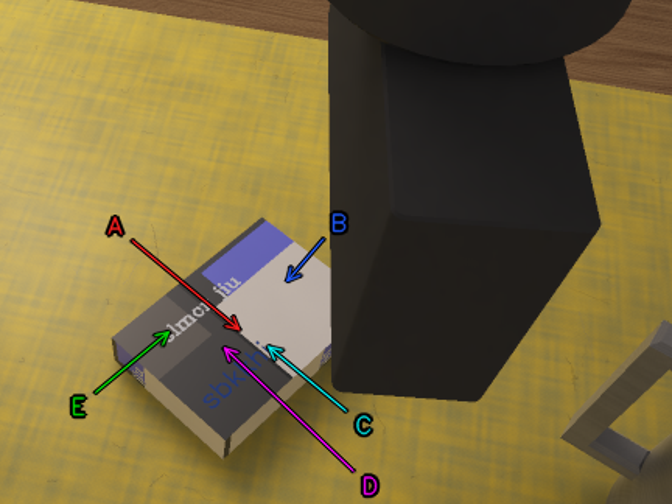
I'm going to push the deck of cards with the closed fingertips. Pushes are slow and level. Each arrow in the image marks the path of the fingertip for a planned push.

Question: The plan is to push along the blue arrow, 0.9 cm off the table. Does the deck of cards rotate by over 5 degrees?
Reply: No.
